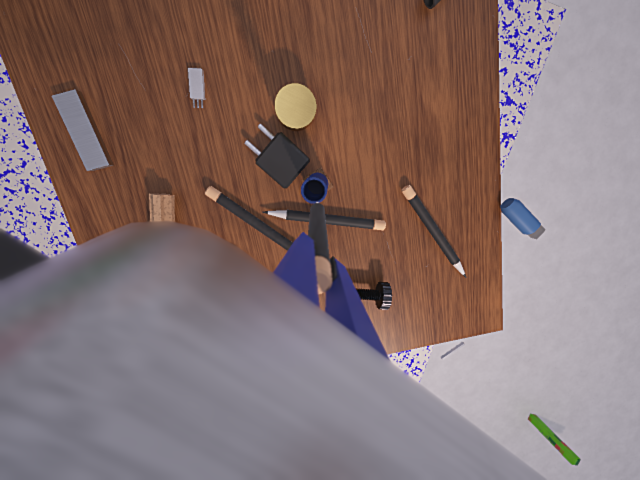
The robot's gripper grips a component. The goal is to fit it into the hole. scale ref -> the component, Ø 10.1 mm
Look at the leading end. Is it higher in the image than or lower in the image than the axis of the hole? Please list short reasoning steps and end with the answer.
Leading end at (317, 202), hole at (313, 190)
Gap along the axis ≈ 10.1 mm
Pushed straight in, it lands at (318, 200)
Its miss has a component of 9.3 px down in the image
Scale that way ≈ 1.24 px/mm
Offset = 9.3 / 1.24 = 7.5 mm
=> lower

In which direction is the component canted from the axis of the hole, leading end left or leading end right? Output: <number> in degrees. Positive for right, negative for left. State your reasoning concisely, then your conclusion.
Leading end at (317, 202)
50 mm back along its center line: (317, 220)
If it were straight, that would be at (312, 216)
The difference has a component of 4.8 px right
At about 1.65 px/mm, that's 4.8 / 1.65 = 2.9 mm
Its rear end leans asin(2.9 / 50) = 3° that way, so its leading end points left
=> -3

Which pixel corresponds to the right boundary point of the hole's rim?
(324, 190)

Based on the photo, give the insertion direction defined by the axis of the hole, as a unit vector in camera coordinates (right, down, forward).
[0.05, -0.31, 0.95]

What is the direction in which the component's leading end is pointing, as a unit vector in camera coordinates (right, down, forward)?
[-0.01, -0.36, 0.93]
